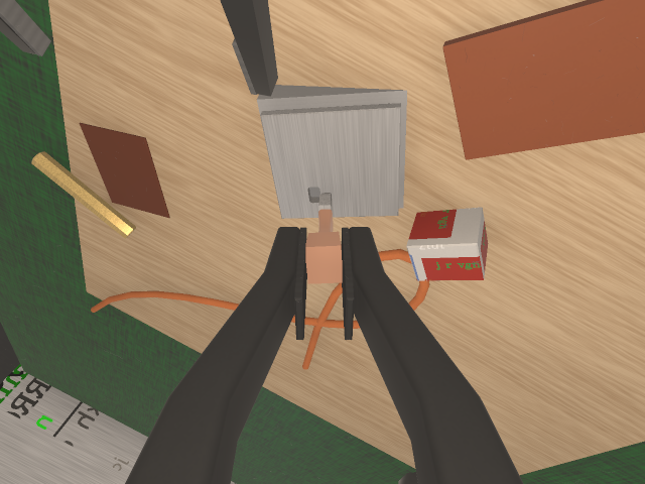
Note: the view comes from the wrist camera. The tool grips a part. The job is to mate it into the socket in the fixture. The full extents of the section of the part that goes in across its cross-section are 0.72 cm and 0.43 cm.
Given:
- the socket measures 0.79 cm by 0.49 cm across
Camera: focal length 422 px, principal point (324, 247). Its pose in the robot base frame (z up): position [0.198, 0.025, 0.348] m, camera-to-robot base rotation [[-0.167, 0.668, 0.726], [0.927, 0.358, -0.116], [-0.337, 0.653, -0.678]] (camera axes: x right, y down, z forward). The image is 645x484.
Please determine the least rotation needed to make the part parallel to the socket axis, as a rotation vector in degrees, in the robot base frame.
[1, 13, -3]

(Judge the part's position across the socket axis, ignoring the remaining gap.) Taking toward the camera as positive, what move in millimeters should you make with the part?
-1.0 mm

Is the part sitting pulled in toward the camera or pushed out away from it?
Pulled in toward the camera, 1.0 mm.

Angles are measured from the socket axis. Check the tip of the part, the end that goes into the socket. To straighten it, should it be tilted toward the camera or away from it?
Toward the camera

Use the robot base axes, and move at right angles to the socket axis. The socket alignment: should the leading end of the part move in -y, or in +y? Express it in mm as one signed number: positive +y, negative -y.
-4.9

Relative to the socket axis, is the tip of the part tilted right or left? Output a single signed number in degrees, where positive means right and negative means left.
-2

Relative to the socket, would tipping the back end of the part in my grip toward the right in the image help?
No

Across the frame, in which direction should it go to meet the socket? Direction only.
left

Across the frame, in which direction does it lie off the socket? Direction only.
right

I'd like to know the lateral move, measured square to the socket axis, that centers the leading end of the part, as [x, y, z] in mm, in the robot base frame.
[1.2, -4.9, 1.3]

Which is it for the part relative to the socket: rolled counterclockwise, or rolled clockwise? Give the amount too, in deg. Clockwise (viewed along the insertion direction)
clockwise, 1°
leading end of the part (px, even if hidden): (326, 200)
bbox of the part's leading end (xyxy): [321, 192, 331, 207]
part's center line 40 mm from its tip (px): (324, 251)
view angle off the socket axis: 36°
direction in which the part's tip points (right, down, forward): [0.02, -0.50, 0.87]
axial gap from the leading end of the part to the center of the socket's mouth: 3.6 mm
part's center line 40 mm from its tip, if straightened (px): (316, 272)
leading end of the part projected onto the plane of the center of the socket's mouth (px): (327, 195)
